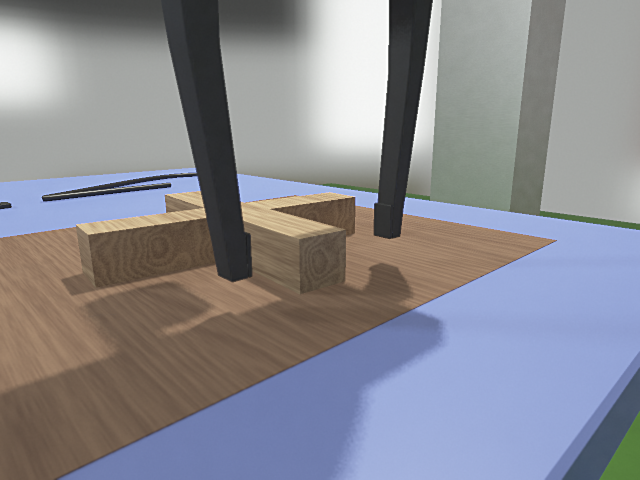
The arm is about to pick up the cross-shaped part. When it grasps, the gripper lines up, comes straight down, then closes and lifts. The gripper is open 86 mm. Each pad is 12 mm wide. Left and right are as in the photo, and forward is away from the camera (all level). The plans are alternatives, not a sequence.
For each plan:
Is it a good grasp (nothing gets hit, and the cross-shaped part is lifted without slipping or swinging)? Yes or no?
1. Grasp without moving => Yes
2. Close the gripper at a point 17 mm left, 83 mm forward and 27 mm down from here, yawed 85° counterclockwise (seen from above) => No
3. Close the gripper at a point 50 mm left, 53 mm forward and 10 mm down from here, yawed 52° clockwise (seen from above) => Yes
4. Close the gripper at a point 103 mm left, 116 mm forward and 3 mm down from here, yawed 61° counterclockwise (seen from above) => No
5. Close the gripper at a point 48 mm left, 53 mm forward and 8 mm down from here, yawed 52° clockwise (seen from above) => Yes
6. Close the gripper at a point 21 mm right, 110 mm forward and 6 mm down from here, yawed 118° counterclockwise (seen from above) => No
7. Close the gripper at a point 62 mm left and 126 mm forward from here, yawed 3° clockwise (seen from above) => No
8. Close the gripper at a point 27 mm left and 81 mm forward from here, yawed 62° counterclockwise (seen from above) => No
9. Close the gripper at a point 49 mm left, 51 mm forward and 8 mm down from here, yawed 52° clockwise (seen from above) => Yes
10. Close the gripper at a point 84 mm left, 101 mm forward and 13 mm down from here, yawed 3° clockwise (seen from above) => Yes
